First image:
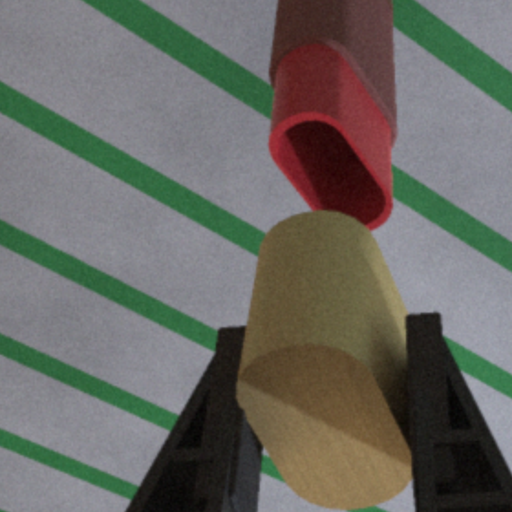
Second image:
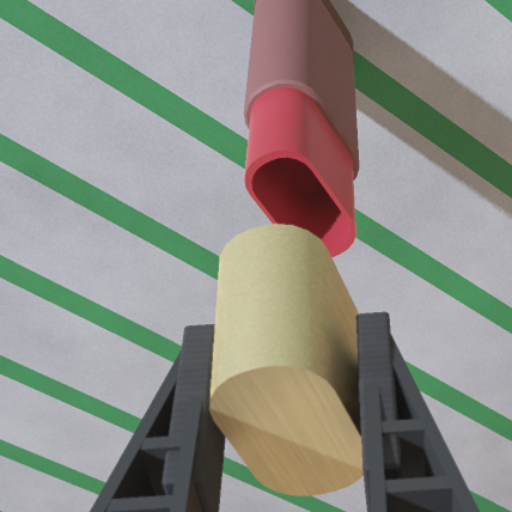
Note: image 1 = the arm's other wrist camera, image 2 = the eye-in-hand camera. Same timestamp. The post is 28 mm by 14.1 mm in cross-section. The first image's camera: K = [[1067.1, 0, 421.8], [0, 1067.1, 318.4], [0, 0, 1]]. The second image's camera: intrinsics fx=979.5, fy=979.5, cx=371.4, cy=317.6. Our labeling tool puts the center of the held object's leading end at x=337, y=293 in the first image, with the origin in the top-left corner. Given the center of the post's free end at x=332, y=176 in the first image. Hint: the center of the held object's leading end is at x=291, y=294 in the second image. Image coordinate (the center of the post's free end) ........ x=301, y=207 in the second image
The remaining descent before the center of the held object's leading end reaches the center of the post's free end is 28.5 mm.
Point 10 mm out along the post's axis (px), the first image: x=331, y=210
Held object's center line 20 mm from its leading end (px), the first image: x=331, y=379
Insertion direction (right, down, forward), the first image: [-0.04, -0.68, 0.73]
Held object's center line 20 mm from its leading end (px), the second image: x=292, y=381
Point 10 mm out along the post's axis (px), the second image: x=301, y=239
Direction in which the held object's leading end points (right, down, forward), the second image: [-0.06, -0.72, 0.70]
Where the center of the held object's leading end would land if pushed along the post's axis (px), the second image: x=294, y=197
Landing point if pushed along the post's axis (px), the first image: x=340, y=188
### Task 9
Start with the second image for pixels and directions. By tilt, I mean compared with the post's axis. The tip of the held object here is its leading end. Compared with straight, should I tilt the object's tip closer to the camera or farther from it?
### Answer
Farther from the camera.
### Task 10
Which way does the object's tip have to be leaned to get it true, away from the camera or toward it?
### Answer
Away
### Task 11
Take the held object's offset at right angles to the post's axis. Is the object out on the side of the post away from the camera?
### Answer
No
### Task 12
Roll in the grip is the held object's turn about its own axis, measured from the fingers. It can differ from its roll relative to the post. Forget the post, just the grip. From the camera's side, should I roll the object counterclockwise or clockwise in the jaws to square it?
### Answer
clockwise
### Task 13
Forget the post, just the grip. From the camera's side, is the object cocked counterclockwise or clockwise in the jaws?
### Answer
counterclockwise
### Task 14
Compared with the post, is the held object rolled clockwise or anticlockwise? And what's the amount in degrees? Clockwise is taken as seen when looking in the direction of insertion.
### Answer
11° clockwise
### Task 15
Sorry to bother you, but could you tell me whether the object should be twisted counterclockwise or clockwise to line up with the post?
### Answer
Counterclockwise
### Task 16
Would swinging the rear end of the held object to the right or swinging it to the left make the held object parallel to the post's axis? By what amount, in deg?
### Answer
1° left
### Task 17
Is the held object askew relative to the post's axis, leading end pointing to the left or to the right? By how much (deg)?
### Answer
1° left
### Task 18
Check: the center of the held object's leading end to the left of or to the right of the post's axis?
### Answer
Left
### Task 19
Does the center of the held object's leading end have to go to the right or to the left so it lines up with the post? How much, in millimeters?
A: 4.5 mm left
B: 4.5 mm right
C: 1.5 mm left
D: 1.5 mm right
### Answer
D
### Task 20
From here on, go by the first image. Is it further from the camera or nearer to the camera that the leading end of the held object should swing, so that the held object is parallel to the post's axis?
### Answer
Nearer
